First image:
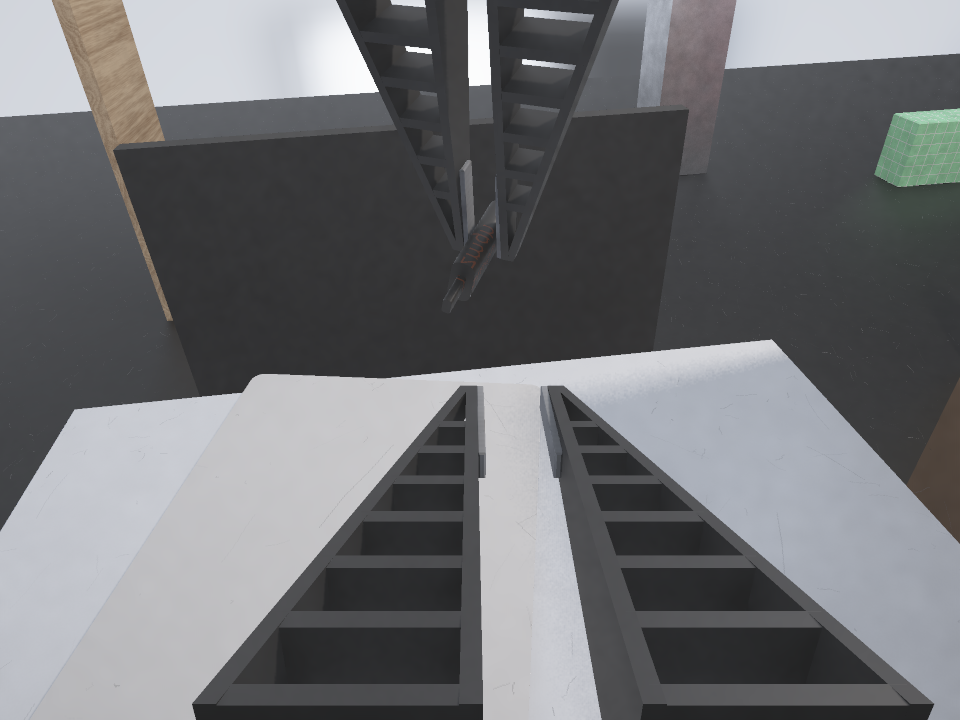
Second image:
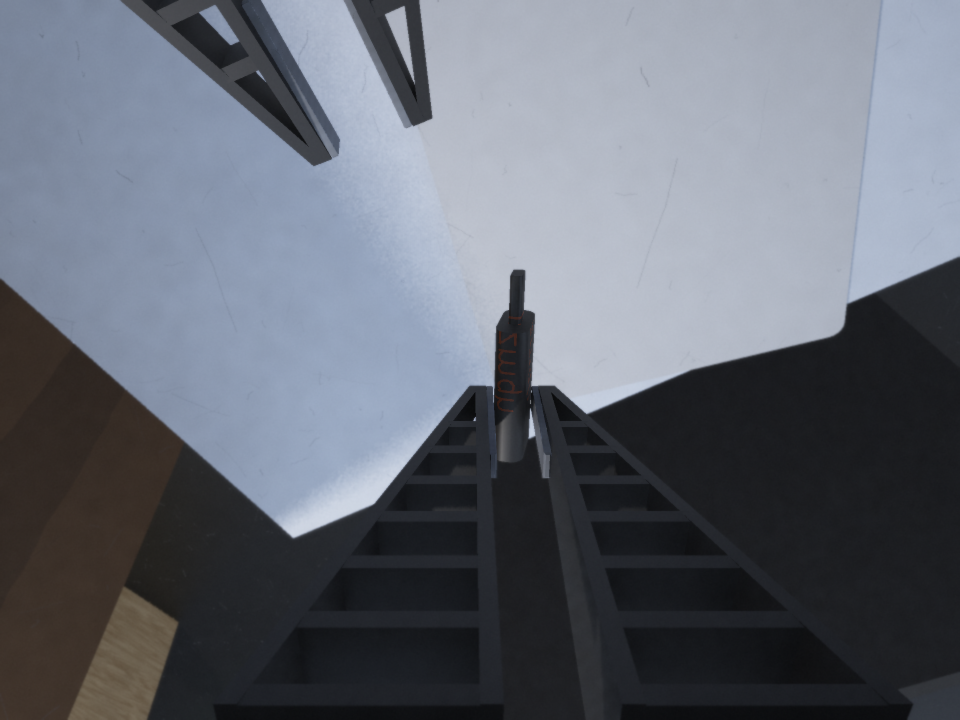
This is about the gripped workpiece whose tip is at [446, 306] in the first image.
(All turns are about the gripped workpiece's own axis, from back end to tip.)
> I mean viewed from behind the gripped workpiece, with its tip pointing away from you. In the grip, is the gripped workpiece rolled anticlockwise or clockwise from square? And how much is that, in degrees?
13 degrees anticlockwise
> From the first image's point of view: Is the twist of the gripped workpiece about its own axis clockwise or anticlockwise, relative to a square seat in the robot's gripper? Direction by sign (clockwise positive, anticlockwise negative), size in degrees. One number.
13
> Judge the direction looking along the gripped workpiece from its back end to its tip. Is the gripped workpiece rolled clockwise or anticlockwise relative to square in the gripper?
anticlockwise
